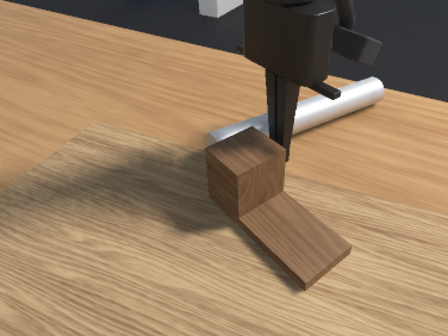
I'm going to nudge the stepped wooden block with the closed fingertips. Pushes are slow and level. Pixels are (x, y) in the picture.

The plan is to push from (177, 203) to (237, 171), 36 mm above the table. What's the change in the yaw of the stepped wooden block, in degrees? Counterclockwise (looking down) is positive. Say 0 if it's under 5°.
-10

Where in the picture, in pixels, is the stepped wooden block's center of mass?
(255, 187)
